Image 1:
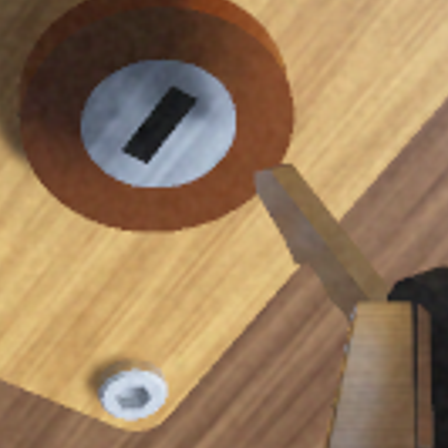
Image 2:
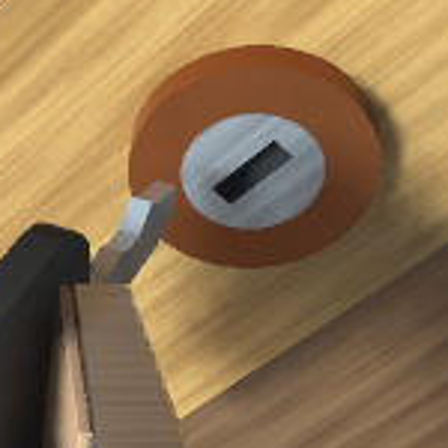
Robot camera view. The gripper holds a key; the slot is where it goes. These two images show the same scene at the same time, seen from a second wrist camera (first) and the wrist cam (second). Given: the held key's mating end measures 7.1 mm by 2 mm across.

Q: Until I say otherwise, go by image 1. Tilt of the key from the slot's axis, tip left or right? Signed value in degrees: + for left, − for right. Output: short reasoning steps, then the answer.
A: Tip at x=265, y=178
20 mm back along its center line: x=380, y=329
If it were straight, that would be at x=300, y=334
The difference has a component of 80.9 px right
At about 13.06 px/mm, that's 80.9 / 13.06 = 6.2 mm
Its tail end leans asin(6.2 / 20) = 18° that way, so its tip points left
So: +18
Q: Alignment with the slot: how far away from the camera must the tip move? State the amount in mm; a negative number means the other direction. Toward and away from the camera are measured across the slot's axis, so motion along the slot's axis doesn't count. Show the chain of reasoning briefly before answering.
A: Image 1: tip at x=265, y=178, slot at x=159, y=125
Image 2: tip at x=164, y=193, slot at x=251, y=172
Let g be the gap along the axis, d the offset away from image 1's camera, and s the offset to the right in image 1
s ≈ 7.9 mm
In image 1 it looks 5.6 mm out along the axis: 0.57 g + 0.82 d - 0.03 s = 5.6
In image 2 it looks 1.5 mm out along the axis: 0.57 g - 0.82 d - 0.06 s = 1.5
Solving: g = 6.9 mm, d = 2.4 mm
So: -2.4
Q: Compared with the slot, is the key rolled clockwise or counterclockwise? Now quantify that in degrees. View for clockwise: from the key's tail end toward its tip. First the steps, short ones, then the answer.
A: Across its tip, its midline runs from x=255, y=182 to x=276, y=175
Matched to the slot, that would run from x=257, y=175 to x=274, y=181
So it's rolled about 38° counterclockwise
So: Counterclockwise, 38 degrees
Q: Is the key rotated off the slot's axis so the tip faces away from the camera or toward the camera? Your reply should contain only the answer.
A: Toward
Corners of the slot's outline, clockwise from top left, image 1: x=171, y=85, x=198, y=99, x=147, y=164, x=120, y=150
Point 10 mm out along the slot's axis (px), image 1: x=170, y=196
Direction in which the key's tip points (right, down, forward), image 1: [-0.48, -0.66, 0.57]
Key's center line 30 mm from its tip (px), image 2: x=31, y=373
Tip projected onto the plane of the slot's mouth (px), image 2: x=167, y=150
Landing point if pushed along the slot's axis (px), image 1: x=255, y=131
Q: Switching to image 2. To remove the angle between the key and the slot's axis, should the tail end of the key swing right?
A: Yes
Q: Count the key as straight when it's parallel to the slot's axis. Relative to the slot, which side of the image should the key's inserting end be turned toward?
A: Left
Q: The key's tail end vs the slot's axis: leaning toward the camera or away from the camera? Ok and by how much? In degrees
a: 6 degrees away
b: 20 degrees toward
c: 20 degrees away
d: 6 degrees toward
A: d
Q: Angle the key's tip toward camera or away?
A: toward
